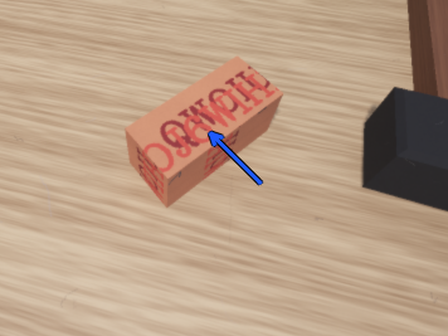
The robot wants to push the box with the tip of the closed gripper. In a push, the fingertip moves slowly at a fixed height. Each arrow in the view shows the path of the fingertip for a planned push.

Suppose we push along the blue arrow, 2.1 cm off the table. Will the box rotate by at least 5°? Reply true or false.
false
